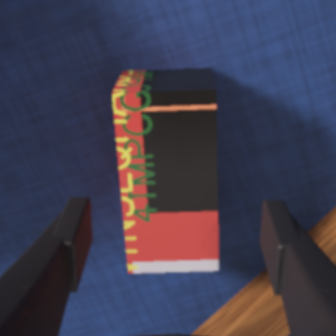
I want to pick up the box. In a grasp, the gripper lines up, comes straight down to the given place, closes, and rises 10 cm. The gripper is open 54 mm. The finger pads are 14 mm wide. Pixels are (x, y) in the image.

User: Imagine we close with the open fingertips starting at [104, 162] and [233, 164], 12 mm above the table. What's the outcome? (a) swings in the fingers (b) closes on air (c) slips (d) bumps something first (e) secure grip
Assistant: e
